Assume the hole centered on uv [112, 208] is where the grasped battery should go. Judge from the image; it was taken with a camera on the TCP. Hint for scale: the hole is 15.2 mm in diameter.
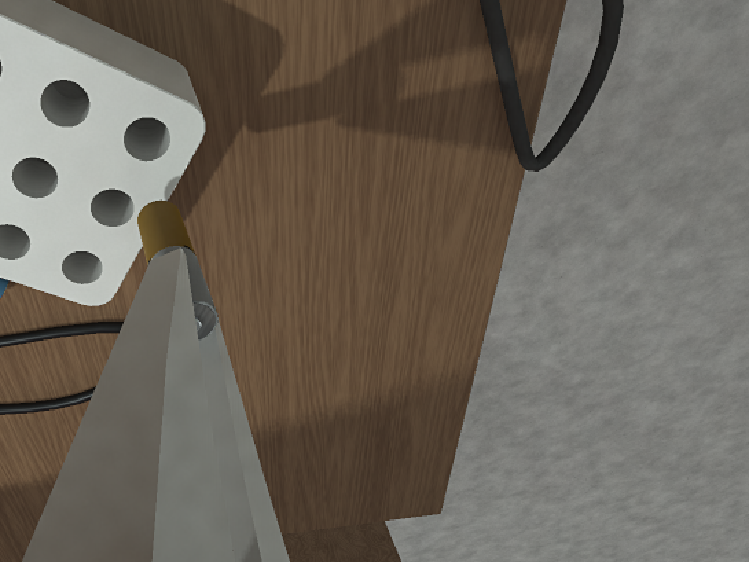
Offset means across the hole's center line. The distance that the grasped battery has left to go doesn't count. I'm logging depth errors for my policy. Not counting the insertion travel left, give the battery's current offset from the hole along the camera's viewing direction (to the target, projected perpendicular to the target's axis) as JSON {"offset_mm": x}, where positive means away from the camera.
{"offset_mm": -2.4}
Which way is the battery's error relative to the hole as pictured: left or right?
Right
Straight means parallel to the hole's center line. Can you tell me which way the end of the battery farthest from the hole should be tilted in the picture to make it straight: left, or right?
Left
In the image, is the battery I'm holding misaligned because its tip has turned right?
No
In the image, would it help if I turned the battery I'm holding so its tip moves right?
Yes
